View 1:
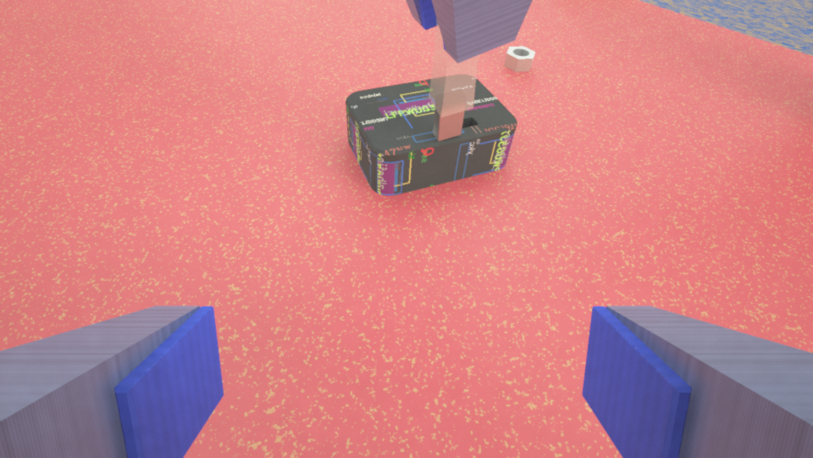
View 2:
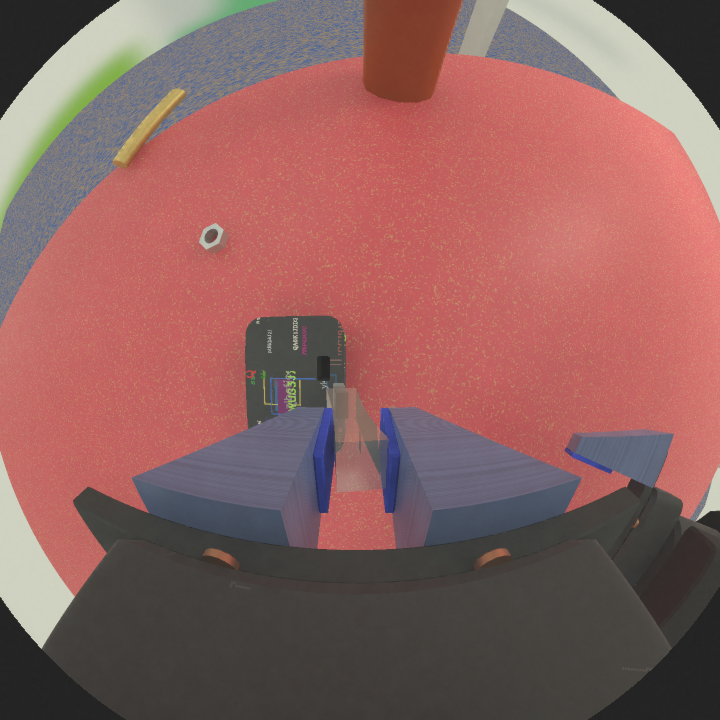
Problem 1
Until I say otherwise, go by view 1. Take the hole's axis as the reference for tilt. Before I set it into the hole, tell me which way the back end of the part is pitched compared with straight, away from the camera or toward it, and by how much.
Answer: Toward the camera by 10.4°

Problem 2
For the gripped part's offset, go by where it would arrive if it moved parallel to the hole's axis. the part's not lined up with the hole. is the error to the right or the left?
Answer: to the left

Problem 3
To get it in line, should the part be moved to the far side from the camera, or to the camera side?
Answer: To the far side from the camera, 12.0 mm.

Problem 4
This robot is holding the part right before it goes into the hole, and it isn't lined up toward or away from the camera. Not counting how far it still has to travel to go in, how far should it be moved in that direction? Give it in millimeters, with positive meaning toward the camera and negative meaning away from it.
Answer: -12.0 mm
